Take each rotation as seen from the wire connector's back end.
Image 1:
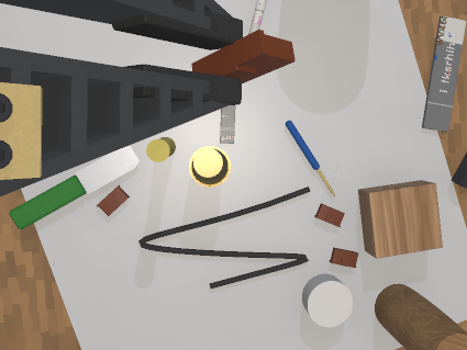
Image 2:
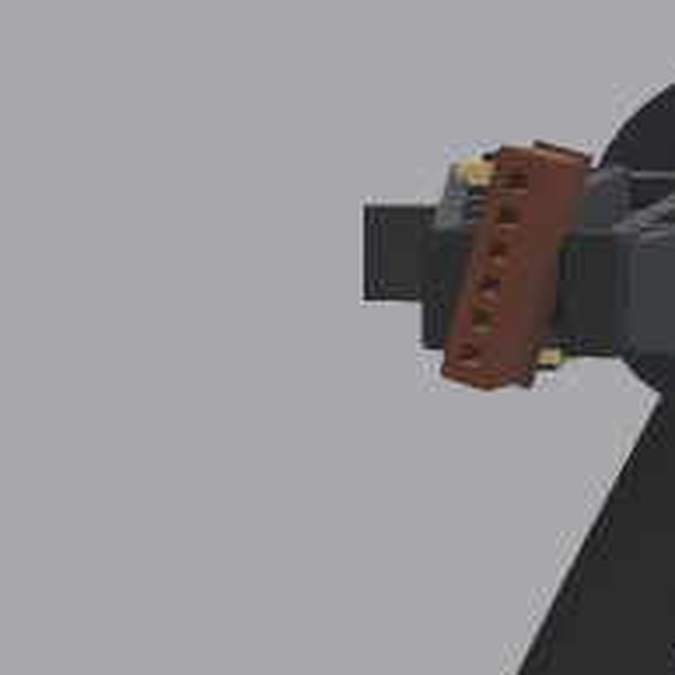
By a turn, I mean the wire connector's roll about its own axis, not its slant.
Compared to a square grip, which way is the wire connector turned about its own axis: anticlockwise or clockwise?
Anticlockwise

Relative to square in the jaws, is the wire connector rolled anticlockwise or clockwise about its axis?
Anticlockwise
